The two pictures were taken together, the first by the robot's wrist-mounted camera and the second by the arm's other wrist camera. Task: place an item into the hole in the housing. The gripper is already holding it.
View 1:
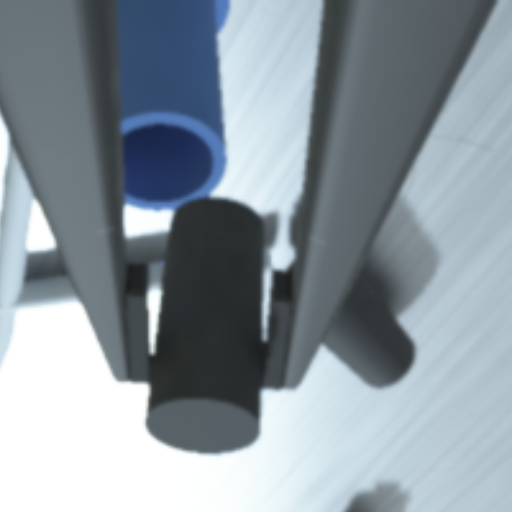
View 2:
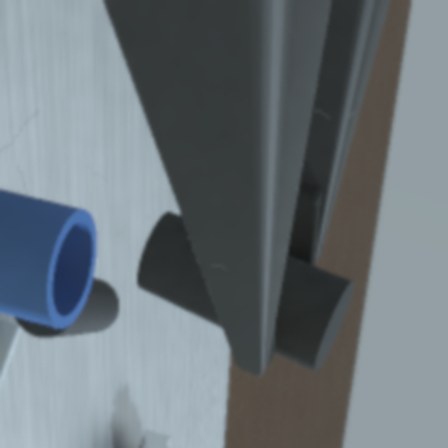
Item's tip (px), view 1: (217, 225)
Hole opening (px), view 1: (159, 164)
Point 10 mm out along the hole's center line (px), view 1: (162, 230)
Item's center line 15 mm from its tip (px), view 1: (208, 340)
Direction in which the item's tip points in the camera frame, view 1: [0.06, -0.93, 0.36]
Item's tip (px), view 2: (155, 250)
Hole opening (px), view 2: (73, 269)
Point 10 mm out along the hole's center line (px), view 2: (144, 287)
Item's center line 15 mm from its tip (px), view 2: (258, 294)
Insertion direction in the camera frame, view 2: [-0.95, -0.26, 0.14]
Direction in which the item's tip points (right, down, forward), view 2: [-0.91, -0.40, 0.08]
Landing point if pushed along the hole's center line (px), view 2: (90, 234)
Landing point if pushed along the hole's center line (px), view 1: (212, 165)

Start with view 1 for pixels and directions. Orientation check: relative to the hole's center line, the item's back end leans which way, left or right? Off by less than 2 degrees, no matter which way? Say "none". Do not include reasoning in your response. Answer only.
Left

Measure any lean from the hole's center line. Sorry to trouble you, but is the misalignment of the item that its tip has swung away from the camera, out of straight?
No

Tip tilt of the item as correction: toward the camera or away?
As correction, the tip should be tilted 6° away from the camera.

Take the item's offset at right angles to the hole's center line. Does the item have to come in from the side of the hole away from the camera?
Yes
